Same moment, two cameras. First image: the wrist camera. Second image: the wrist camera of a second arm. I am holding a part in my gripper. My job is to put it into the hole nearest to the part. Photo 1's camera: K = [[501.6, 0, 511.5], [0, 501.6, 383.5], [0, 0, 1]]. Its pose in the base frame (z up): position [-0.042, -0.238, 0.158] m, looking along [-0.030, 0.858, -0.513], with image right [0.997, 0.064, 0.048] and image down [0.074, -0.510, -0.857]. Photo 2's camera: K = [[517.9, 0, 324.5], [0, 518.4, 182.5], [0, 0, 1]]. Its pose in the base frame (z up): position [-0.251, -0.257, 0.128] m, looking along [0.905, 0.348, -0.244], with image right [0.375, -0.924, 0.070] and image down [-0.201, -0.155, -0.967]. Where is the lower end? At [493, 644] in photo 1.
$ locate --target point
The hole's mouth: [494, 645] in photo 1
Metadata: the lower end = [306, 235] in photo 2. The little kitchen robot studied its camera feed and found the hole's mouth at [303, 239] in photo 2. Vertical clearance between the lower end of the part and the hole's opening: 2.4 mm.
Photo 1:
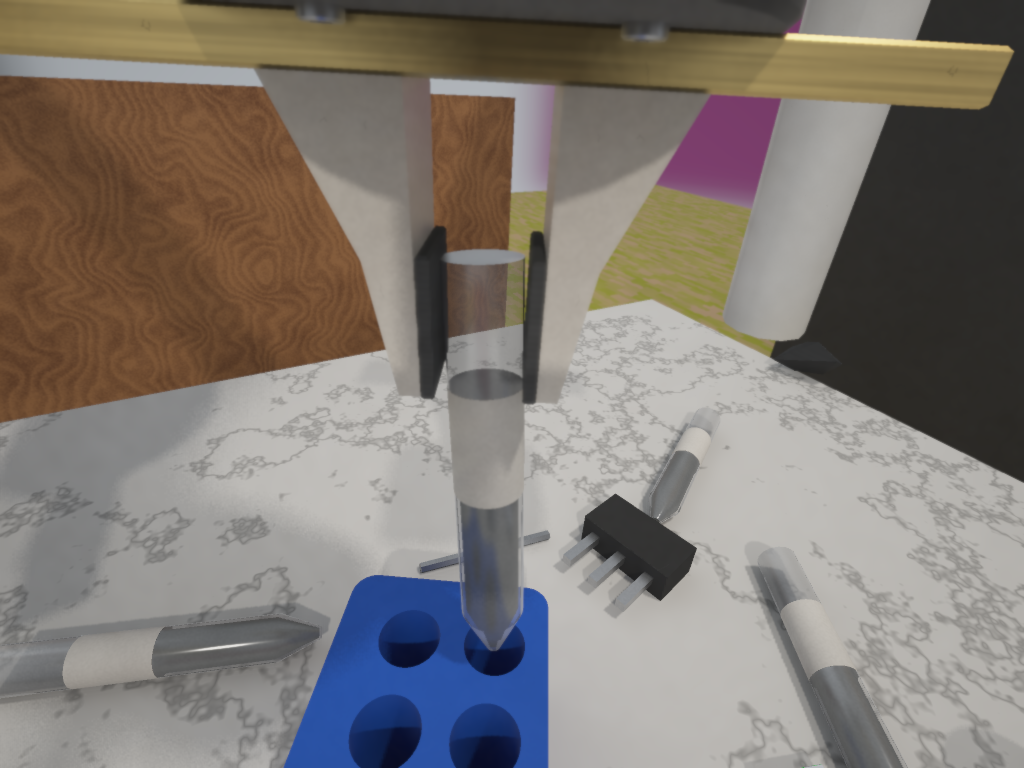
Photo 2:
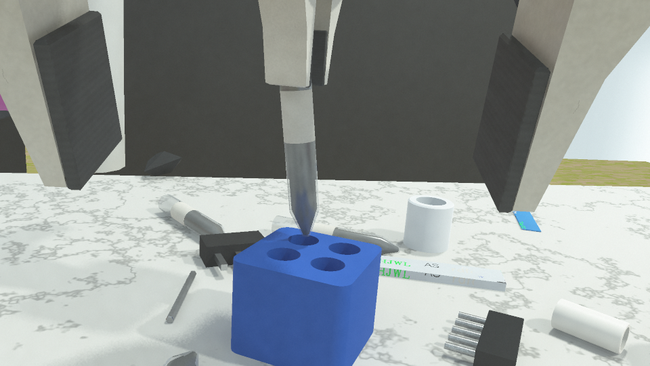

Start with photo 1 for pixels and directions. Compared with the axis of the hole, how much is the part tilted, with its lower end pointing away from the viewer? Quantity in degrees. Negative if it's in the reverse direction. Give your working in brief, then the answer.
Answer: If it were straight, the part would be seen about 32° from end-on
It's seen about 38° from end-on
Its top leans 38 - 32 = 6° away from the viewer, so its lower end points toward the viewer
So: -6
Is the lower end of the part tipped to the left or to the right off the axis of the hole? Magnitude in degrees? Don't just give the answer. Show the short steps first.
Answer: Lower end at [493, 644]
50 mm back along its center line: [488, 460]
If it were straight, that would be at [501, 479]
The difference has a component of 15.1 px to the left
At about 5.42 px/mm, that's 15.1 / 5.42 = 2.8 mm
Its top leans asin(2.8 / 50) = 3° that way, so its lower end points to the right
So: Right, 3°
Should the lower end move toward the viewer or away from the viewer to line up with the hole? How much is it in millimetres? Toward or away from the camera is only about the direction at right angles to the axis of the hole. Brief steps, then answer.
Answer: Photo 1: lower end at [493, 644], hole at [494, 645]
Photo 2: lower end at [306, 235], hole at [303, 239]
Let g be the gap along the axis, d the offset away from photo 1's camera, and s the offset to the right in photo 1
s ≈ -0.2 mm
In photo 1 it looks 0.1 mm out along the axis: 0.52 g + 0.85 d = 0.1
In photo 2 it looks 2.0 mm out along the axis: 0.94 g + 0.12 d + 0.33 s = 2.0
Solving: g = 2.4 mm, d = -1.3 mm
So: Away, 1.3 mm
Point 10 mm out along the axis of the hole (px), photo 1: [496, 618]
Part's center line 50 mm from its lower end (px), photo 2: [298, 127]
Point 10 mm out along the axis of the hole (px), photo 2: [304, 219]
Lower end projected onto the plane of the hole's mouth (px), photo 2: [305, 240]
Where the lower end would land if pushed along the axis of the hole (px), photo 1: [493, 650]
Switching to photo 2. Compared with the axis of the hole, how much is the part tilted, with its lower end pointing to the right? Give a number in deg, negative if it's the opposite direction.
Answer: 7
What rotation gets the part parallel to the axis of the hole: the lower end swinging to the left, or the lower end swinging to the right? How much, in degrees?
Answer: Left, 7°
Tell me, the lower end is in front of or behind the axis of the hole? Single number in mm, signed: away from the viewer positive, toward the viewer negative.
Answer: -0.7
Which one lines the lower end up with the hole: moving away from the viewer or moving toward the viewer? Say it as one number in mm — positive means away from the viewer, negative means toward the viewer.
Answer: 0.7
